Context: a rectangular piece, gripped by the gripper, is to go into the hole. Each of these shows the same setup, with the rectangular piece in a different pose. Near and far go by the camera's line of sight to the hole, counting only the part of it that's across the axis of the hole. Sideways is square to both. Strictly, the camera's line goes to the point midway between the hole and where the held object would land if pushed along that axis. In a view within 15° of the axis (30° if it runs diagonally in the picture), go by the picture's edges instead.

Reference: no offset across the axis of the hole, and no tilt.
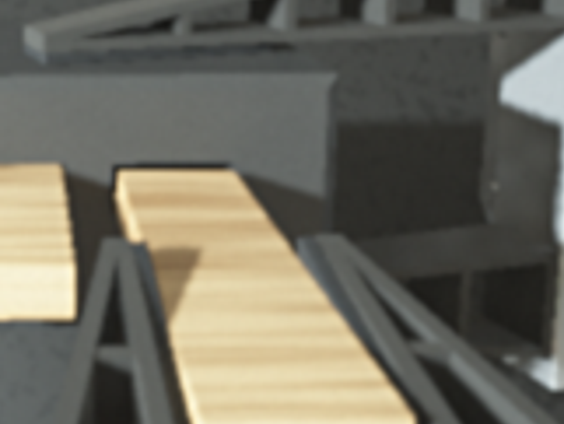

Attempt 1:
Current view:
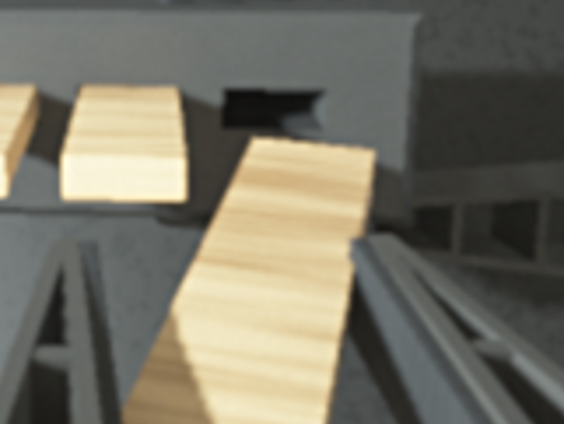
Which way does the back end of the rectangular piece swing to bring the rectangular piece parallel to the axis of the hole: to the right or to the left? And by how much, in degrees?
15.5° right
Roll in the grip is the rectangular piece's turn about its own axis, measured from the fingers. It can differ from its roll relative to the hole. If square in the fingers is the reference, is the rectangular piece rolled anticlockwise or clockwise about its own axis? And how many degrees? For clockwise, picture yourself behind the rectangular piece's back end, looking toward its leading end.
1.5° anticlockwise
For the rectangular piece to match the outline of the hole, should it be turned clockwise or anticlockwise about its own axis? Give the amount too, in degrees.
0.0°
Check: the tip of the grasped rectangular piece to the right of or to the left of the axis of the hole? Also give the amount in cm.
0.15 cm right
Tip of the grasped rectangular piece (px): (312, 165)
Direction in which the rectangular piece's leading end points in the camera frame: [0.34, -0.29, 0.89]

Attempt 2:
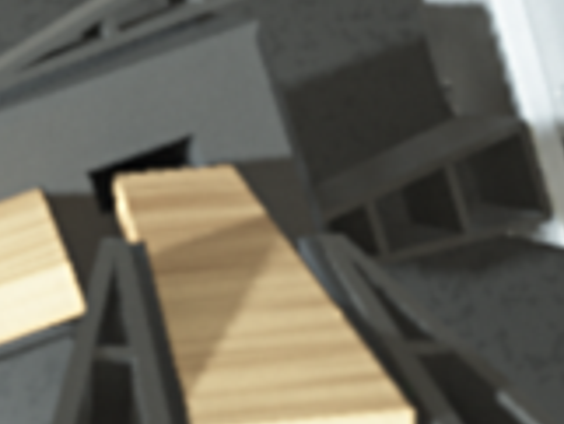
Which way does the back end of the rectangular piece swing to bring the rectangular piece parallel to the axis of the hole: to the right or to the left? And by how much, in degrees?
3.6° right
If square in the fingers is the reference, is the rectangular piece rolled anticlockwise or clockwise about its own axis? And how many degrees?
5.1° anticlockwise
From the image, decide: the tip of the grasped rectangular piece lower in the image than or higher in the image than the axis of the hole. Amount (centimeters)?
0.06 cm lower
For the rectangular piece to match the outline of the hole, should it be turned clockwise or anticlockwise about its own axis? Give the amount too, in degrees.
13.3° anticlockwise
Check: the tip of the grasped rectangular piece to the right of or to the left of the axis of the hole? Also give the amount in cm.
0.21 cm right
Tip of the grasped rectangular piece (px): (175, 192)
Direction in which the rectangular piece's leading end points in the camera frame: [-0.02, -0.18, 0.98]

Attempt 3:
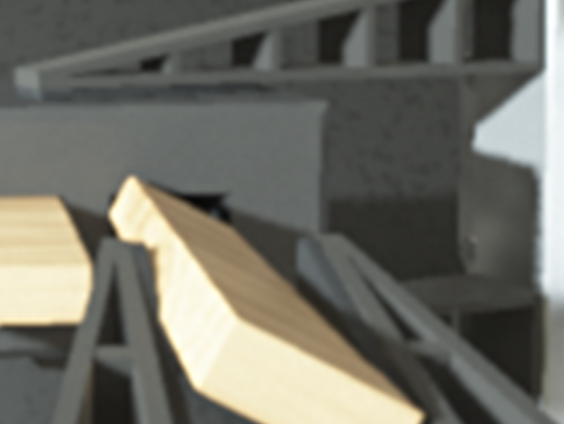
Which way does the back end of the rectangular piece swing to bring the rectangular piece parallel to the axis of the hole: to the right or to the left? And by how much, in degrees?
2.4° right
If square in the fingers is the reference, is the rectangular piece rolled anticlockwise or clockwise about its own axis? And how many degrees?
28.3° clockwise
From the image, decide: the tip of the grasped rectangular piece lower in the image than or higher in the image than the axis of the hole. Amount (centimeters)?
0.01 cm lower
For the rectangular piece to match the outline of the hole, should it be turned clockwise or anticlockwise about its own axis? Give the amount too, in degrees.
28.5° anticlockwise
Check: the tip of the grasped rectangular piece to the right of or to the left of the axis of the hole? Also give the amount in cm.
0.04 cm left
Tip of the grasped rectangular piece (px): (171, 221)
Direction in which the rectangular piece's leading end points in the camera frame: [-0.03, -0.06, 1.00]

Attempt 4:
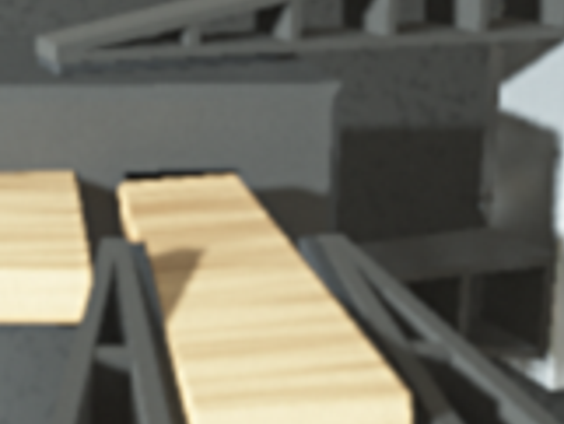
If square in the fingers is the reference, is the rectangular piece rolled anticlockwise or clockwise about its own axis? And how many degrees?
4.3° anticlockwise
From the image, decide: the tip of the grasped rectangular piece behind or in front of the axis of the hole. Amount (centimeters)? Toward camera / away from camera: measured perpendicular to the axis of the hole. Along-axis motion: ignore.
0.17 cm in front
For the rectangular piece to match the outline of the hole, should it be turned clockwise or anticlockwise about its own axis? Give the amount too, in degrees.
4.3° clockwise
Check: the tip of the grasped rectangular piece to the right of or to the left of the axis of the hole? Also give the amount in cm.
0.08 cm left
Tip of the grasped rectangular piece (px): (179, 200)
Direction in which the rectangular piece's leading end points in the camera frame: [-0.01, -0.14, 0.99]

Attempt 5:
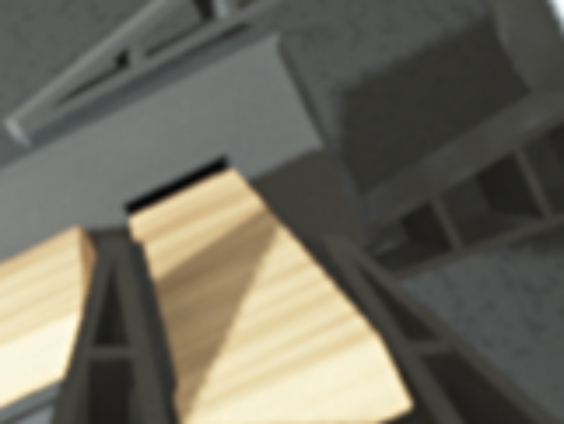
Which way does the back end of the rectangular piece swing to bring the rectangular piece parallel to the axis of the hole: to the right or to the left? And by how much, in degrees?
0.0°
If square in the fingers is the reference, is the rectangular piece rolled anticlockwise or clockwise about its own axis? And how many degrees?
26.2° anticlockwise
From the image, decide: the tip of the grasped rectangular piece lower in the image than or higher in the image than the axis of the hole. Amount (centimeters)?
0.02 cm lower
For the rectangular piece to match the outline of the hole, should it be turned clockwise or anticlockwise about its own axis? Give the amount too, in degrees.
0.0°
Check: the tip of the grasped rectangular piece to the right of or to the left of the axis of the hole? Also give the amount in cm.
0.01 cm right
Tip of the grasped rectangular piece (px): (190, 213)
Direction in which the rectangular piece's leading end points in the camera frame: [0.02, -0.09, 1.00]

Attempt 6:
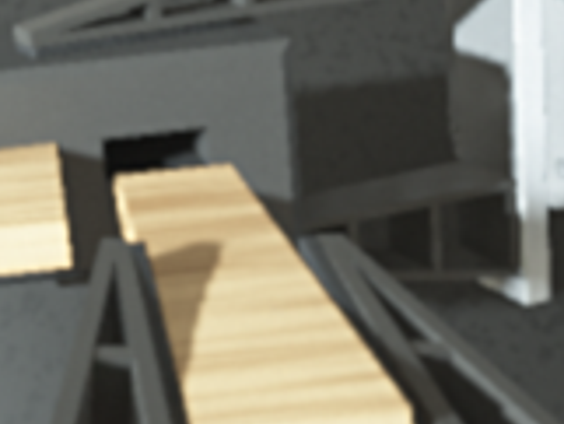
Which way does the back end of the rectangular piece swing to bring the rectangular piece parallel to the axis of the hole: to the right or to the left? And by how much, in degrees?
0.0°
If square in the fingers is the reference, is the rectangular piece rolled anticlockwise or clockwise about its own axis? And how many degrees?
5.9° anticlockwise
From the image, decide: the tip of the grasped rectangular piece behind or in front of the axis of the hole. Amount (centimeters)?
0.06 cm in front
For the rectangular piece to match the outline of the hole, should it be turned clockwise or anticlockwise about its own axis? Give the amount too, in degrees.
0.0°
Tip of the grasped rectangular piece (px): (175, 192)
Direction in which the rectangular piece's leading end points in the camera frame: [-0.02, -0.18, 0.98]

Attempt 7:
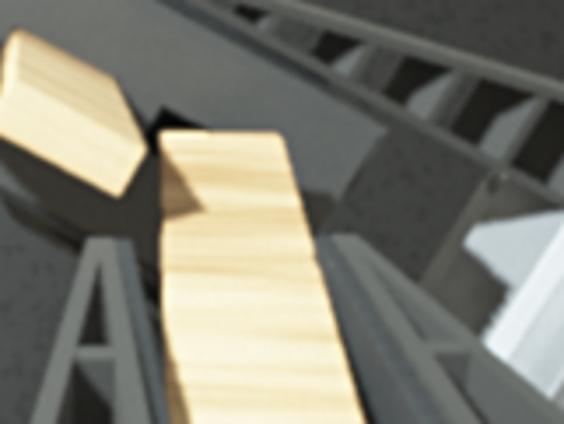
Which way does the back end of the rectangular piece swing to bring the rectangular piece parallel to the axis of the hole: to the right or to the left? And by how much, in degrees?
6.8° right
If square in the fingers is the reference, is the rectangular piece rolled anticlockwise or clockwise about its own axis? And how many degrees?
0.6° anticlockwise
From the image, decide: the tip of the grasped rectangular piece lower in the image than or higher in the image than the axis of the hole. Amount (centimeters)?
0.17 cm higher
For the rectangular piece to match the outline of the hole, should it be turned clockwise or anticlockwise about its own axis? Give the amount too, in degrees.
29.1° clockwise
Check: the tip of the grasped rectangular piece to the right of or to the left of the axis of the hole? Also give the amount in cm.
0.14 cm right
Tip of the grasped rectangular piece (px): (219, 154)
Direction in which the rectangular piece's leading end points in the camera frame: [0.09, -0.33, 0.94]
